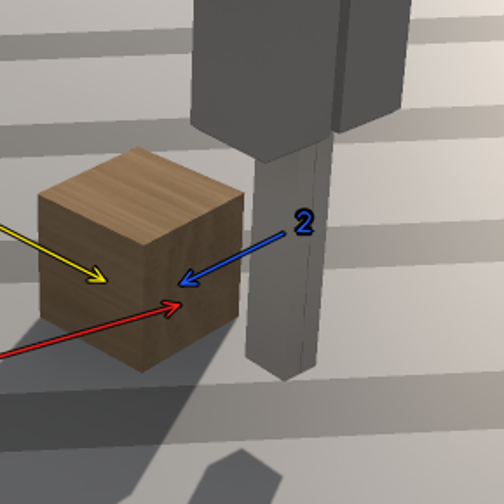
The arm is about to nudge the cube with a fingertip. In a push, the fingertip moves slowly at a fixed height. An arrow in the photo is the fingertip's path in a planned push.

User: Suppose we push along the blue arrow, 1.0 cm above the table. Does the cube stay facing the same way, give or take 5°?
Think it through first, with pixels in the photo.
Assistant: The push goes from (283, 233) to (181, 283).
In the photo, it goes mostly left.
The center of mass is at (139, 256). Projected to the push's height, it's at (139, 272).
The push's line passes below the center of mass.
Pushing left, below the center of mass, turns it clockwise.
Answer: No
